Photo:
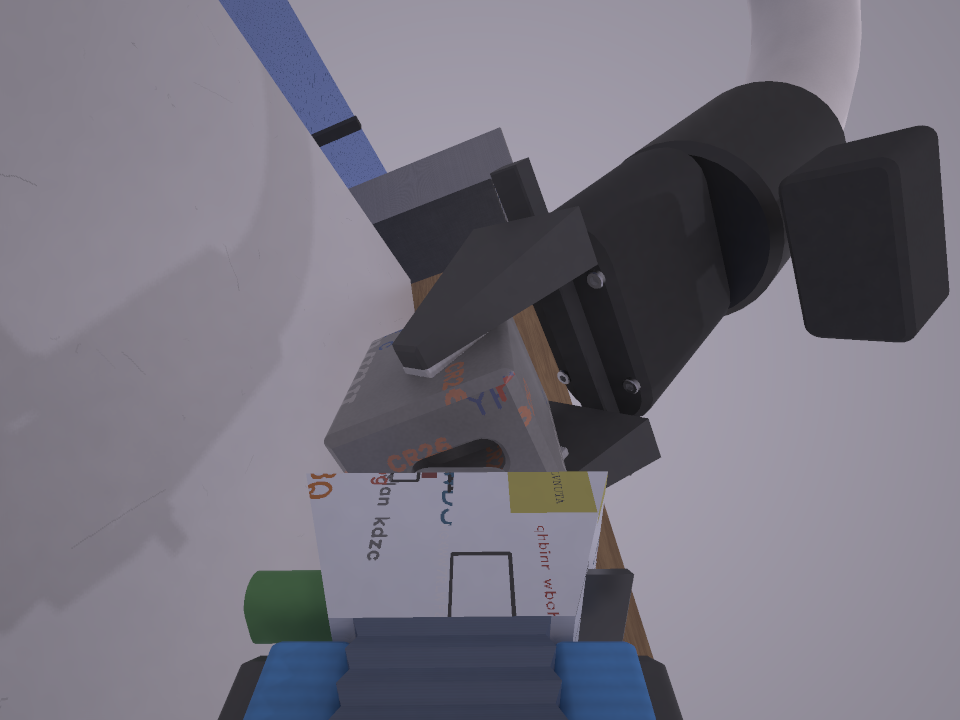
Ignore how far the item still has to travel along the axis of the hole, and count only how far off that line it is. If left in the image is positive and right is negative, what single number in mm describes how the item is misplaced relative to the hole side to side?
-0.7 mm
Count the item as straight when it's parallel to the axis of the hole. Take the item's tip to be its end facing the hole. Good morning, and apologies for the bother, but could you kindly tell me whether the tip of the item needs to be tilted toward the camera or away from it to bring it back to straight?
Toward
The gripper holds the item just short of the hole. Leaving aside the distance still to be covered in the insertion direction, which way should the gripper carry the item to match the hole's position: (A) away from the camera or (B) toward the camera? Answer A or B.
A
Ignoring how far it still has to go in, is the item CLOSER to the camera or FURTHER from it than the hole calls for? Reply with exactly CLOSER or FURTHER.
CLOSER
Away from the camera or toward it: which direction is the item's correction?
Away from the camera.
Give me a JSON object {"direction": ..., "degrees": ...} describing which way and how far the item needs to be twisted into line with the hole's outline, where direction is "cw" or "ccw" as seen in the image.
{"direction": "ccw", "degrees": 23}
